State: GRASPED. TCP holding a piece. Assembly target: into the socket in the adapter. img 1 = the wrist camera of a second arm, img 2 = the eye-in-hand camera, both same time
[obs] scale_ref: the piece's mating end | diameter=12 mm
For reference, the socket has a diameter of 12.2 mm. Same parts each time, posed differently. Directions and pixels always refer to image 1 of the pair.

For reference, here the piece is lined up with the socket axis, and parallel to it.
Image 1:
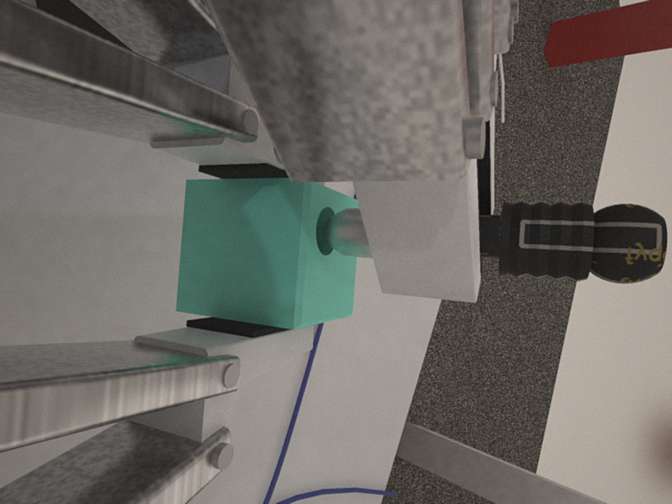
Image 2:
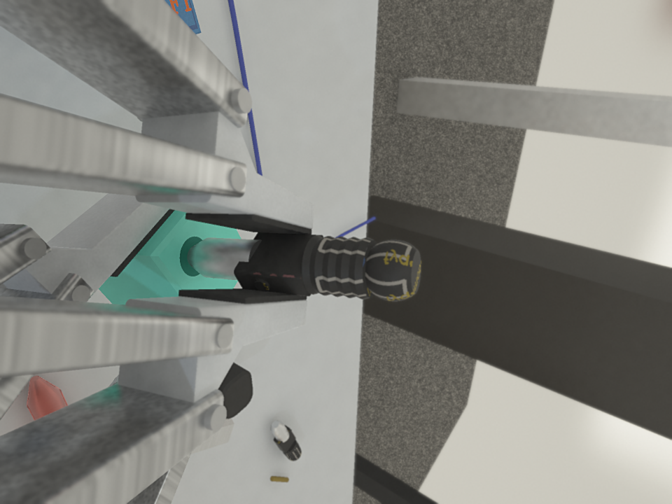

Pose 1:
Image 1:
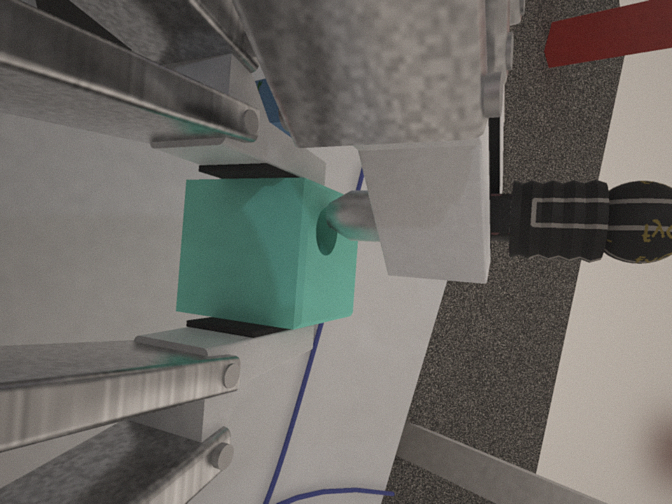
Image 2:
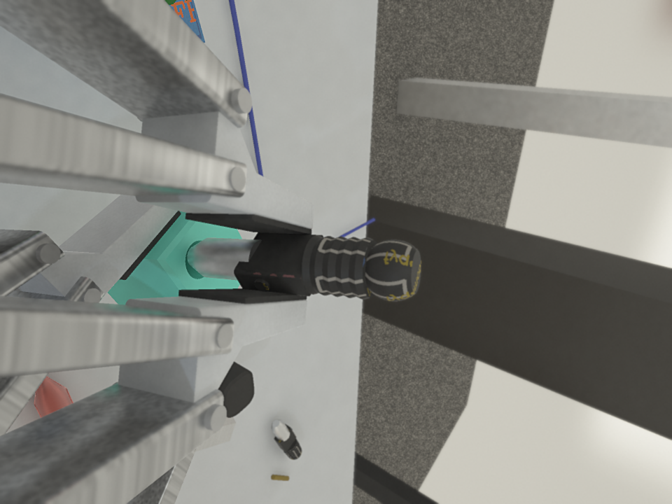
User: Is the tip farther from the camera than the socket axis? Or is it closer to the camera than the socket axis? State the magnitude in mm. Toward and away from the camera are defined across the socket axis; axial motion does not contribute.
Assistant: closer, 2 mm
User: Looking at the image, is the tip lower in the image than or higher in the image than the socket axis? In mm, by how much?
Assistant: higher, 4 mm
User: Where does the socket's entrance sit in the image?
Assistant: (327, 231)

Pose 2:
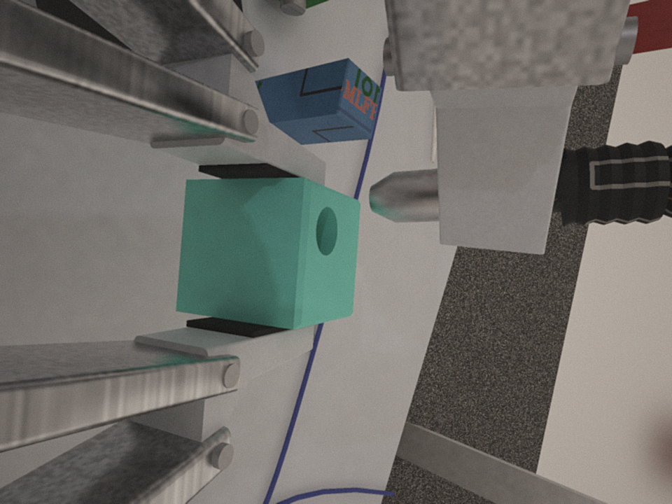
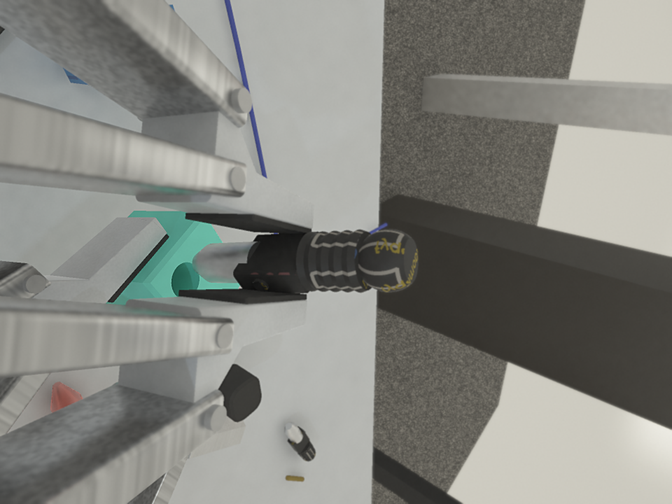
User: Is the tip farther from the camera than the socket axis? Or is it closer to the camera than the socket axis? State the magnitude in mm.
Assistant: farther, 2 mm
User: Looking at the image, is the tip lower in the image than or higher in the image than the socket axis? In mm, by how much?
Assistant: higher, 8 mm
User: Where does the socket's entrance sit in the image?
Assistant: (327, 231)

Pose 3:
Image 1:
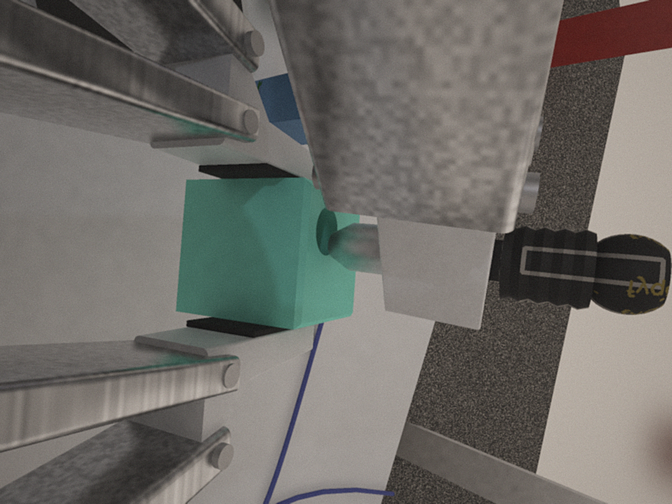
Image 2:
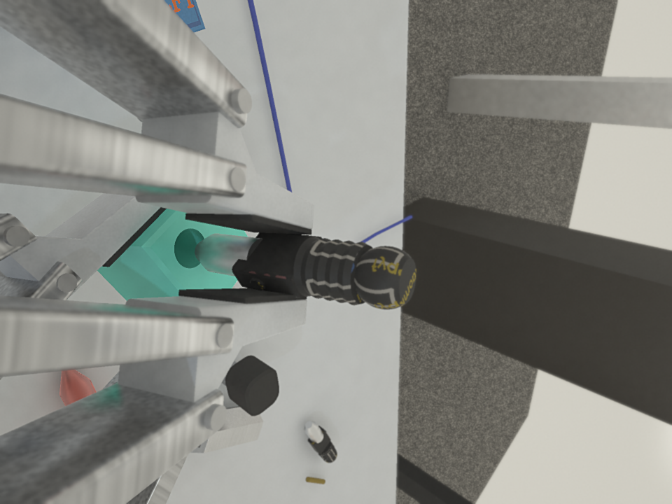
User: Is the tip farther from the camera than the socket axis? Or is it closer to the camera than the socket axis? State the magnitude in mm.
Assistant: farther, 2 mm
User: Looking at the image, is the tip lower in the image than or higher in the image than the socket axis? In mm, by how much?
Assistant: lower, 3 mm
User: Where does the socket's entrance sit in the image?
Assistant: (327, 231)

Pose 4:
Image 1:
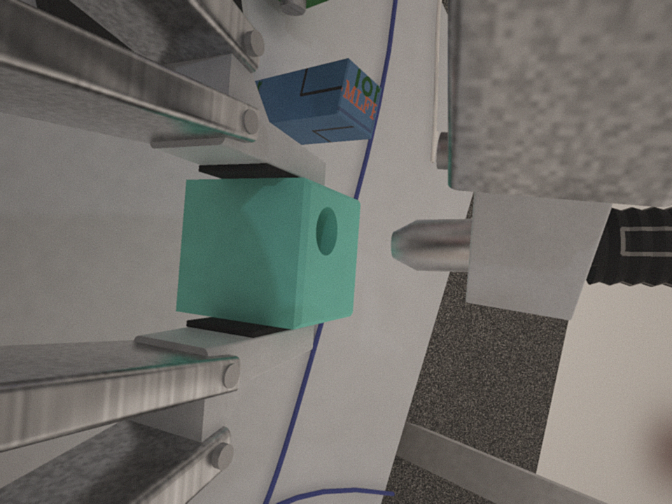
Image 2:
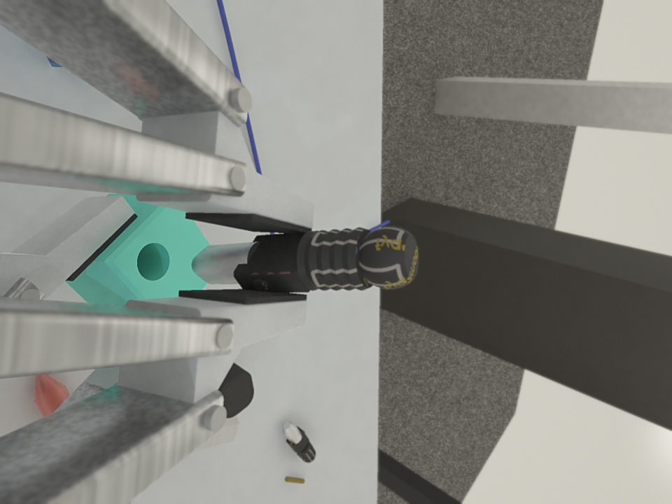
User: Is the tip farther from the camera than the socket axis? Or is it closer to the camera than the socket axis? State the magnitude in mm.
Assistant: farther, 2 mm
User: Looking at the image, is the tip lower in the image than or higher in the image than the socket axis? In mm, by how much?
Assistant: lower, 3 mm
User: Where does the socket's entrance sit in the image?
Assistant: (327, 231)

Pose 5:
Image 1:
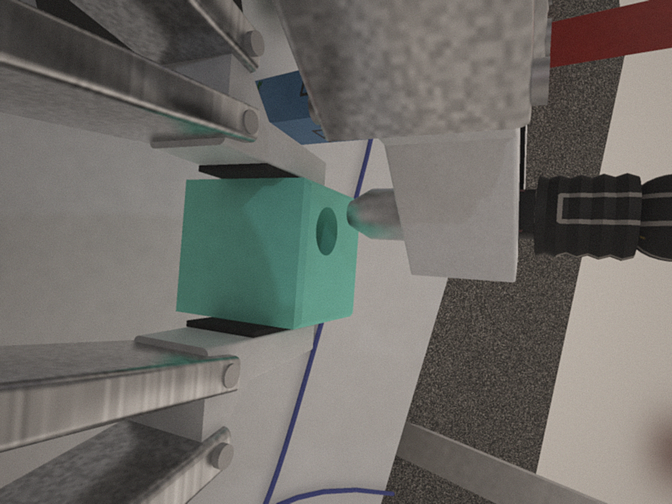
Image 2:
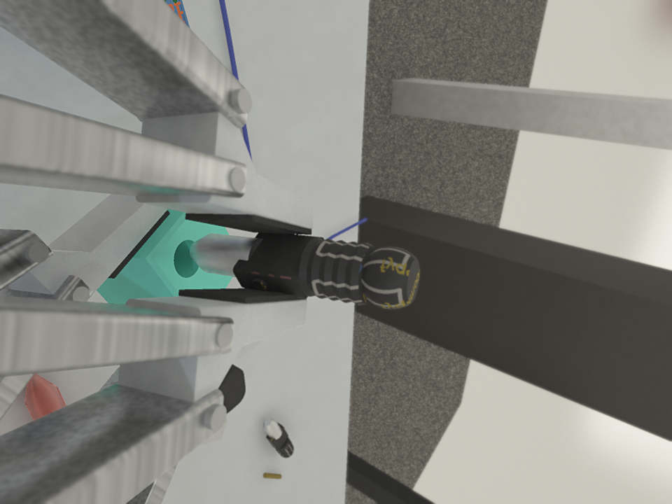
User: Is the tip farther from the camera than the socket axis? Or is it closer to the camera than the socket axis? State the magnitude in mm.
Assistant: 0 mm
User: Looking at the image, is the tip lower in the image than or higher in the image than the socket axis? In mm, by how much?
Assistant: higher, 5 mm
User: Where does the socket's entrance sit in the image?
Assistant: (327, 231)
